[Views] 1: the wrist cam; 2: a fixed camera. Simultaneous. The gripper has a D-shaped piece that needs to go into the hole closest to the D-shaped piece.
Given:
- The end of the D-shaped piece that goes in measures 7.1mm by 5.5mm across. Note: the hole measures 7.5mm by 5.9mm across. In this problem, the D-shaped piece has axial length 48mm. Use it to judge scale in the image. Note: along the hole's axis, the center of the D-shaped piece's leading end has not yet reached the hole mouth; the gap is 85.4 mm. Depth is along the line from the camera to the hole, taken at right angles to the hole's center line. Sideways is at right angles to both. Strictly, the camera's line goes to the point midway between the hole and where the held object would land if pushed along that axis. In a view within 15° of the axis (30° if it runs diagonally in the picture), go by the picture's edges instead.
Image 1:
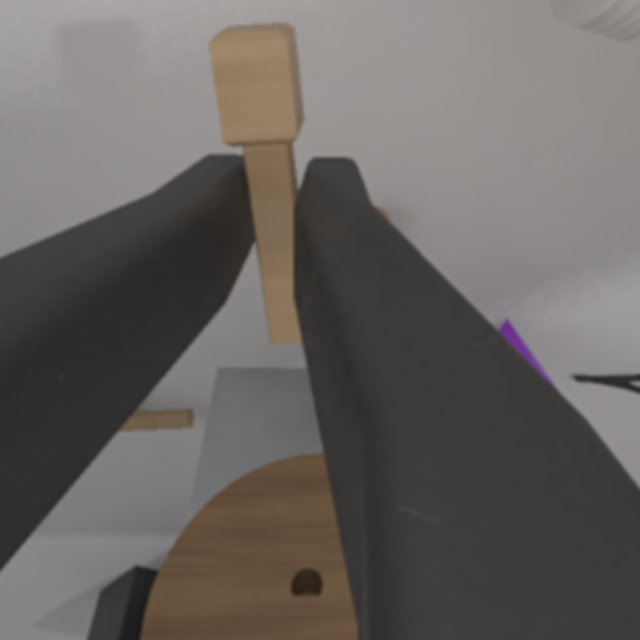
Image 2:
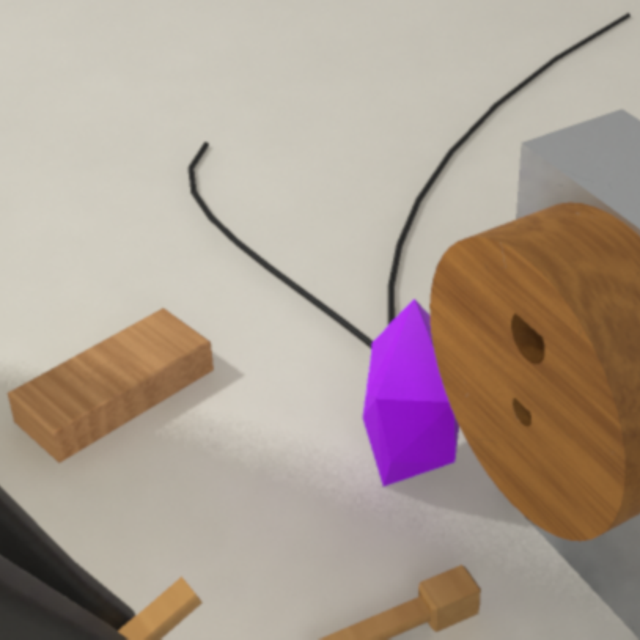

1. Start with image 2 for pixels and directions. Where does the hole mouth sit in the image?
[521, 412]
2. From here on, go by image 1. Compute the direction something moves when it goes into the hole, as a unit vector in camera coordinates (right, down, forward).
[-0.06, 0.76, 0.64]
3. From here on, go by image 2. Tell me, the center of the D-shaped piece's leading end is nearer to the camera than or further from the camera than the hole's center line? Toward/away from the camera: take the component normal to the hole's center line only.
further
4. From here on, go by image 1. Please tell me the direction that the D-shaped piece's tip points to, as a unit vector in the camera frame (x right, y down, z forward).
[0.05, 0.93, 0.36]
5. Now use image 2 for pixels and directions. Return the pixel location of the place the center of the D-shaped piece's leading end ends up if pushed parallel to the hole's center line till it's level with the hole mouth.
[521, 434]
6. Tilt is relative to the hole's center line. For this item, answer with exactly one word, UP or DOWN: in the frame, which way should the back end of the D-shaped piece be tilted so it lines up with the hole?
UP
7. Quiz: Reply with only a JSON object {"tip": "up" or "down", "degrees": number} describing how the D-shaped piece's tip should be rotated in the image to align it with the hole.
{"tip": "down", "degrees": 16}
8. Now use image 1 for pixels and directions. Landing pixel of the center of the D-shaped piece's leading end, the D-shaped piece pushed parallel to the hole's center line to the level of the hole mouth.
[306, 554]
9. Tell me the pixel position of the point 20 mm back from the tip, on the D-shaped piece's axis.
[277, 220]
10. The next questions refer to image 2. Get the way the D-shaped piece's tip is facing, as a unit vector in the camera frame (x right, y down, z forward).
[0.74, -0.60, 0.31]
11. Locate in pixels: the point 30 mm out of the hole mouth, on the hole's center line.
[415, 461]
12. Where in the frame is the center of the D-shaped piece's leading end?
[192, 589]
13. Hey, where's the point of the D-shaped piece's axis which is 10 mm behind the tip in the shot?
[153, 623]
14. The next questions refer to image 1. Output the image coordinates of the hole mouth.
[306, 584]
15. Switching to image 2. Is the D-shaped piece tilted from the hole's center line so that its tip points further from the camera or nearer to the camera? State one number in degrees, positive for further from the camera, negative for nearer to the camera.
-12
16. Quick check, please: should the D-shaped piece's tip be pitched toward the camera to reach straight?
No
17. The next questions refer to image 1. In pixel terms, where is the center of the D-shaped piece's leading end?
[291, 336]
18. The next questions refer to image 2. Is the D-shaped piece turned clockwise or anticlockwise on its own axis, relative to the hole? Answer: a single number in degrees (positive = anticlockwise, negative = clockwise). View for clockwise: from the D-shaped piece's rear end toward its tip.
0
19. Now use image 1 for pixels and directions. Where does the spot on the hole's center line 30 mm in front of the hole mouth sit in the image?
[303, 530]
